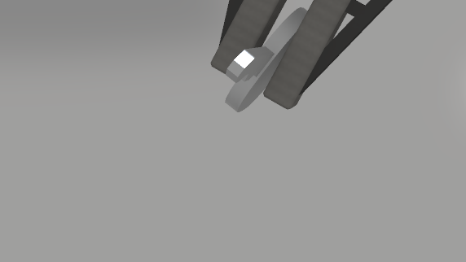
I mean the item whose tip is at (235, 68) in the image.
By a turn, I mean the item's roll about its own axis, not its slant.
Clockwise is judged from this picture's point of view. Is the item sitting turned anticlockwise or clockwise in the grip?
clockwise
